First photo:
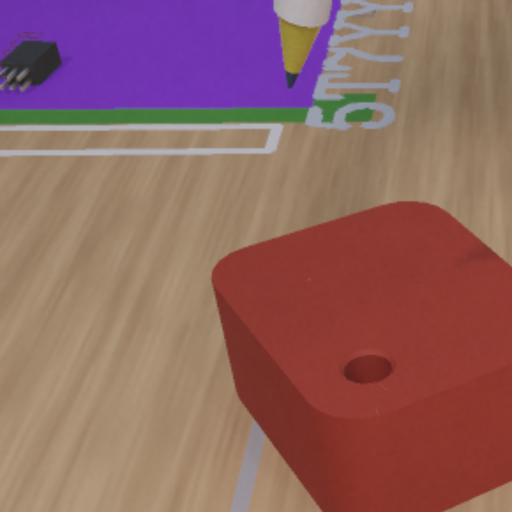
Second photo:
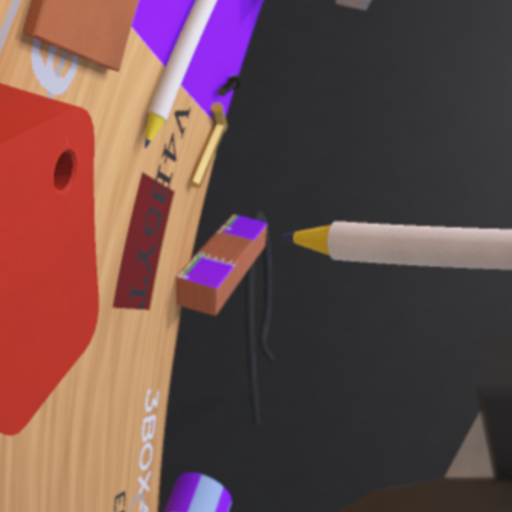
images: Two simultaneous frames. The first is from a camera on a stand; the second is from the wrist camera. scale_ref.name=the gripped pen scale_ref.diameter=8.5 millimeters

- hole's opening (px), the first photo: [367, 365]
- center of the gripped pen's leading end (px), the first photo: [289, 87]
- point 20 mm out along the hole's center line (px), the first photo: [356, 279]
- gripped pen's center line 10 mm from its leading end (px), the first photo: [298, 32]
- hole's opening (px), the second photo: [65, 172]
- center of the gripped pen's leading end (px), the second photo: [283, 236]
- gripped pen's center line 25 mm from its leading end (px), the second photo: [382, 243]
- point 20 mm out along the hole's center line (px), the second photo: [132, 192]
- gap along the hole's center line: 57.2 mm
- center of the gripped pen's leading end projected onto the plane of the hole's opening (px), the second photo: [77, 178]
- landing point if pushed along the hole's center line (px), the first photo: [331, 365]
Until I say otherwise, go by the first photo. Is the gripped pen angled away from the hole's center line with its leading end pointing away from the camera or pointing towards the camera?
away
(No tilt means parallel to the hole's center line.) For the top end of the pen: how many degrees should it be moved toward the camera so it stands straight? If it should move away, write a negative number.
-10°
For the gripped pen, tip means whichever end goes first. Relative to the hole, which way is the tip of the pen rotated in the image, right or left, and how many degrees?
Left, 15 degrees
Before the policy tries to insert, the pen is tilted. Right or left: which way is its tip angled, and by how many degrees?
Left, 15 degrees
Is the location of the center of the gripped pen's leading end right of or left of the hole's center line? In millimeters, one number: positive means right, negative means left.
-6.8
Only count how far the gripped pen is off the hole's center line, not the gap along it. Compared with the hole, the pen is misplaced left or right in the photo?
Left
